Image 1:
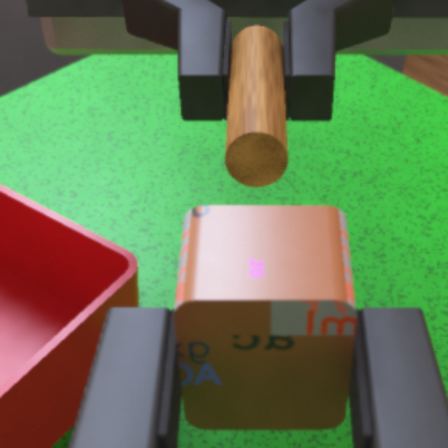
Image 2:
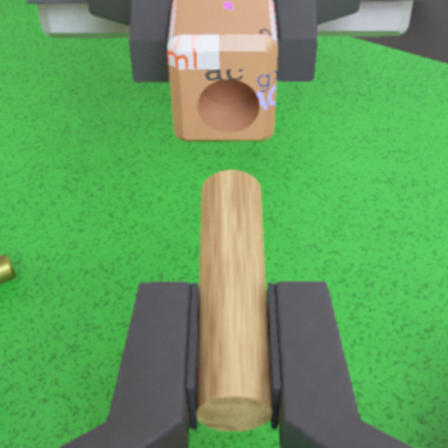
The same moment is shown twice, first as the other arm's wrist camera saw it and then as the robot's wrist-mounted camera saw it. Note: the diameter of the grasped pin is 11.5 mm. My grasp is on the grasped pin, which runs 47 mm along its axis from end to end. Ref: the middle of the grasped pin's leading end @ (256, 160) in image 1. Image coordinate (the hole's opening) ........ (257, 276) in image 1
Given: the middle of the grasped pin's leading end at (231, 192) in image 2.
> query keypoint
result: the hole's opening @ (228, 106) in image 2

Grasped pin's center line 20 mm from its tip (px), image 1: (256, 108)
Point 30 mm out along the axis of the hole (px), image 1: (258, 163)
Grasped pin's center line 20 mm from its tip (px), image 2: (232, 273)
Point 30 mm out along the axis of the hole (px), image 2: (229, 194)
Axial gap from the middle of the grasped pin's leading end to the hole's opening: 3.01 cm
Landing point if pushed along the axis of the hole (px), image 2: (230, 104)
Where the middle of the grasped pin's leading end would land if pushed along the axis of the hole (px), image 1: (255, 273)

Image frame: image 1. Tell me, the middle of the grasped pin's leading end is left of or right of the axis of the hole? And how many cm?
0.04 cm left

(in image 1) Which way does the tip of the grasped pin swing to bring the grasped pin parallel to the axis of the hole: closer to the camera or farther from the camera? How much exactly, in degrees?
5 degrees farther
